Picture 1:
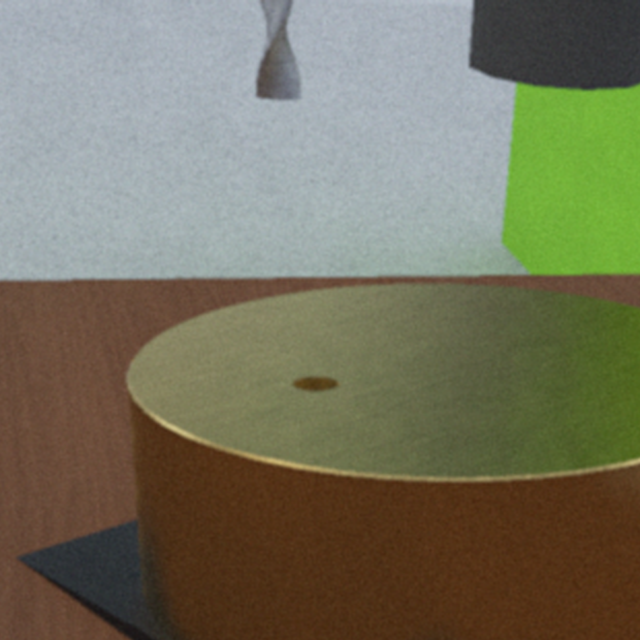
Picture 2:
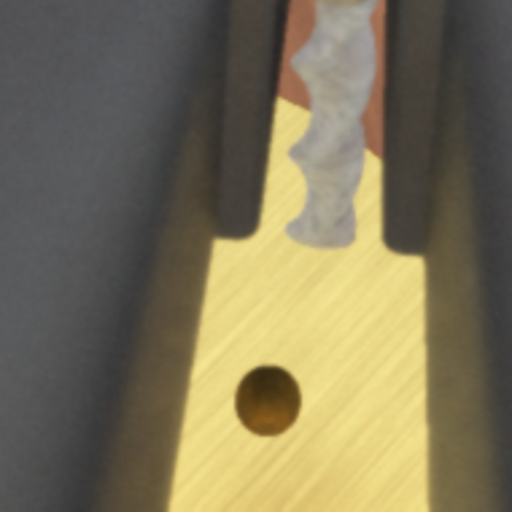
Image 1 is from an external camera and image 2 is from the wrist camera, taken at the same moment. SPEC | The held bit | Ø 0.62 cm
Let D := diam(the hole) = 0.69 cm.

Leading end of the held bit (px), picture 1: (278, 98)
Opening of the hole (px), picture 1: (315, 383)
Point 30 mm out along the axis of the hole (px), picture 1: (311, 178)
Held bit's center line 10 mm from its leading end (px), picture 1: (276, 20)
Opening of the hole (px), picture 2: (268, 400)
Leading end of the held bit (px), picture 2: (320, 232)
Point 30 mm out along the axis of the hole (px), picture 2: (270, 297)
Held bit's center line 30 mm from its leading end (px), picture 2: (332, 73)
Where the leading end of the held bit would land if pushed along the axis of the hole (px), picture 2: (308, 383)
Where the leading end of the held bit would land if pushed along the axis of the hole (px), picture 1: (286, 386)
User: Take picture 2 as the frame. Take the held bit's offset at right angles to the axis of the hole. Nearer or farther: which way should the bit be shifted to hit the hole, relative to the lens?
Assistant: Nearer
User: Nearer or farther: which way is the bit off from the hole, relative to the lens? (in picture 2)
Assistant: Farther
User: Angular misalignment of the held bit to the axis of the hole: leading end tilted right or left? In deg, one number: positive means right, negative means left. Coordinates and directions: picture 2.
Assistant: 0
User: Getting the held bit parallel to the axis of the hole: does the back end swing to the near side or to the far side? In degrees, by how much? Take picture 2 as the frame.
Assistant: Near side, 1°
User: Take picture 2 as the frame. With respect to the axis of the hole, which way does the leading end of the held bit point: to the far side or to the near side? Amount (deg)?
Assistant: Near side, 1°
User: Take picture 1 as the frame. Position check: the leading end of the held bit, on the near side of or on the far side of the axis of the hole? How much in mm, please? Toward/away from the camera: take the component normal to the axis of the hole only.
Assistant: Near side, 1 mm
